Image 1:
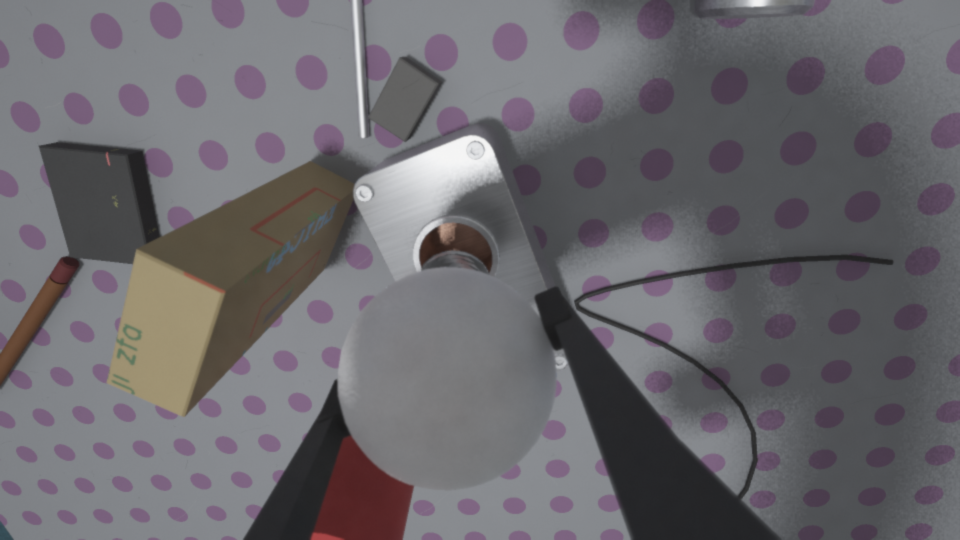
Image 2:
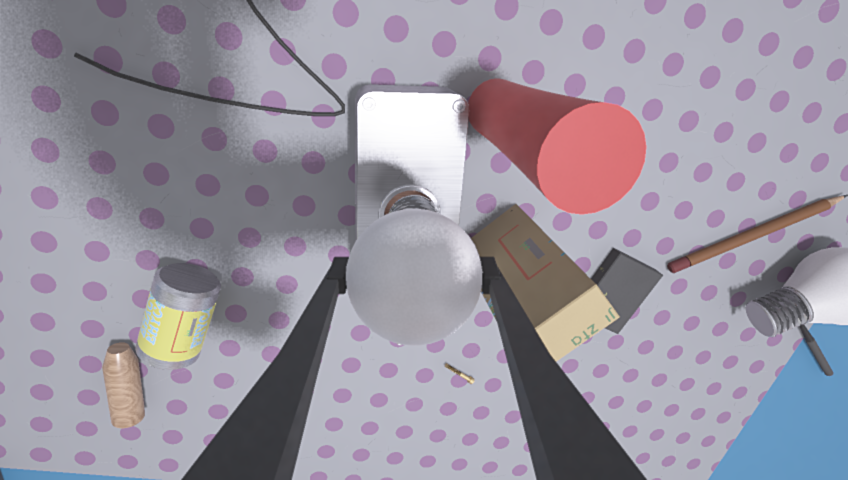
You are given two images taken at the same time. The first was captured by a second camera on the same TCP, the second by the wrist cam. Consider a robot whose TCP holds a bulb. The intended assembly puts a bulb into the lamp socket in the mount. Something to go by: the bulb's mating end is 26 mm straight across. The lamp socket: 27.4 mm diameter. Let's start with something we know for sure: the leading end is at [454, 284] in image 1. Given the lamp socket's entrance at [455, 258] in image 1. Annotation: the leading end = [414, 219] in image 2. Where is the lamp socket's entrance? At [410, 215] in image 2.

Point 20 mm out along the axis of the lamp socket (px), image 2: [416, 231]
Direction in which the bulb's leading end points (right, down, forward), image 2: [0.00, -0.41, 0.91]
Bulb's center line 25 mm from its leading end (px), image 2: [414, 240]

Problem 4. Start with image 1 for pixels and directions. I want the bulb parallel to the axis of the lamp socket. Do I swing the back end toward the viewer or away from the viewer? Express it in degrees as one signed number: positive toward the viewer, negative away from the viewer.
-6

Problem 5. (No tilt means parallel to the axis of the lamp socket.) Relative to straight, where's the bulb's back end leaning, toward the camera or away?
It's leaning toward the camera.
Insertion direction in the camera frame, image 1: [0.09, -0.40, 0.91]
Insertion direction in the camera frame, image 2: [-0.14, -0.40, 0.91]
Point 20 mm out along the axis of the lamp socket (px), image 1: [446, 281]

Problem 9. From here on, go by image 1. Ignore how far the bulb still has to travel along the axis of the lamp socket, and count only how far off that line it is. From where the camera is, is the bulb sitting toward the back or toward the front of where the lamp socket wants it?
back
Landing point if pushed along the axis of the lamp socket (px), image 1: [460, 267]

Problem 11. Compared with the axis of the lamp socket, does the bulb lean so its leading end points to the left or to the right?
Left

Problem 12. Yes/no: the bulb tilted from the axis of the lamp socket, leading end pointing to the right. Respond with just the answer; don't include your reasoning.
No
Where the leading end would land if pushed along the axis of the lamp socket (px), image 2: [409, 208]
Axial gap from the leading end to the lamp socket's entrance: 15 mm
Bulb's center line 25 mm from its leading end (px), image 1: [452, 316]

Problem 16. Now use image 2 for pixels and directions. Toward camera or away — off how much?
4 mm toward the camera.

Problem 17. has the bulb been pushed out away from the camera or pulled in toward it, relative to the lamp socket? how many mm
pulled in toward the camera, 4 mm
